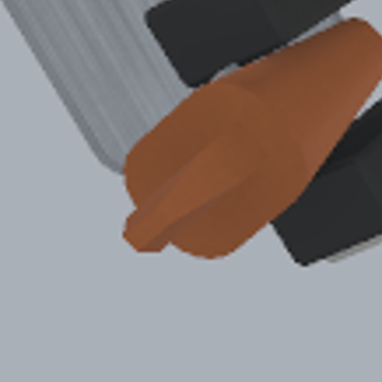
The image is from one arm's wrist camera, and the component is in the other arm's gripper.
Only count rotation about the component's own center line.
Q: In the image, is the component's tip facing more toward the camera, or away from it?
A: Toward

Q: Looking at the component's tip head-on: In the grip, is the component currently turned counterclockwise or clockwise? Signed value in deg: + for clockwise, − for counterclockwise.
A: -13.2

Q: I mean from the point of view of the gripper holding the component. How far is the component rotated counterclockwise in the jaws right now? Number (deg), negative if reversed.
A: -13.2
